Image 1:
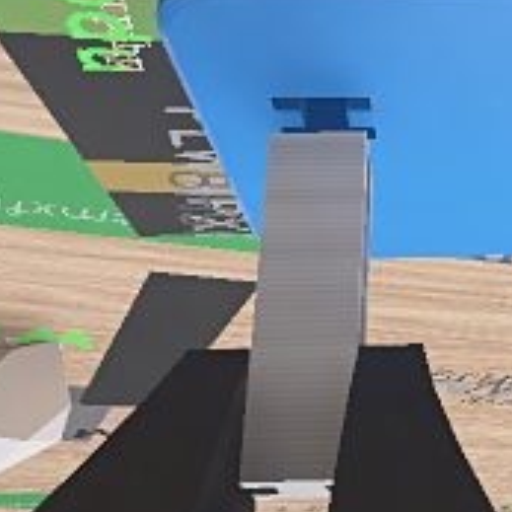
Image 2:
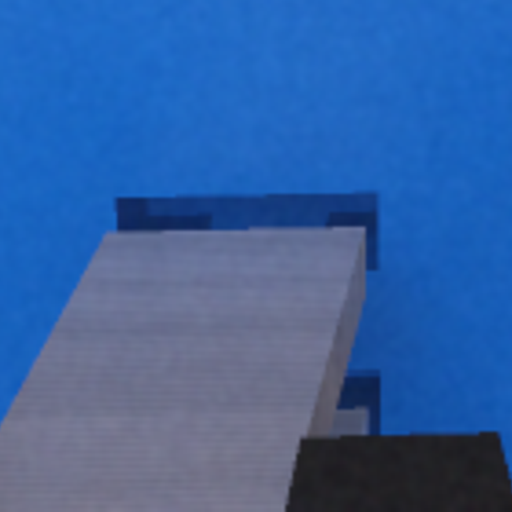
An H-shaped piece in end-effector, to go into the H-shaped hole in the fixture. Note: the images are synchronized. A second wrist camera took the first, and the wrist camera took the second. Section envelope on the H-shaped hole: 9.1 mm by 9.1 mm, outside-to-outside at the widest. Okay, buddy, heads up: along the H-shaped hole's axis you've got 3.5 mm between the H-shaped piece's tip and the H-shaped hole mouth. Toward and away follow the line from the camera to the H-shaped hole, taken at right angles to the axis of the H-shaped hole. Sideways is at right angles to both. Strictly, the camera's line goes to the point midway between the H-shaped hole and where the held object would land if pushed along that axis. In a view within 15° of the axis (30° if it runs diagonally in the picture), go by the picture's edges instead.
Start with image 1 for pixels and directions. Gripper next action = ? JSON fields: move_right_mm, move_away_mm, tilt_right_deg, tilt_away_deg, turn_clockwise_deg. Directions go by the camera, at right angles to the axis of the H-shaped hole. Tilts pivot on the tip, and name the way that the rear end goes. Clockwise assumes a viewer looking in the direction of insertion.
{"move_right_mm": 0.0, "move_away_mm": 0.1, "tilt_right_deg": 0, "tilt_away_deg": 0, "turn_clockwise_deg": 0}
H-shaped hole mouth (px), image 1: (325, 119)
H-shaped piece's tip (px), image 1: (323, 152)
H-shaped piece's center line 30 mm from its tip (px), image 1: (302, 486)
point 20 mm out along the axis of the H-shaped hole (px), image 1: (312, 323)
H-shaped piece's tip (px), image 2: (237, 355)
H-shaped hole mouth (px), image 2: (249, 322)
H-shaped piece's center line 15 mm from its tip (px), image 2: (181, 508)
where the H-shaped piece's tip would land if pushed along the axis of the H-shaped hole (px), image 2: (249, 324)
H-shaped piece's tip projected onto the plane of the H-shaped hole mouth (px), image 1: (325, 118)
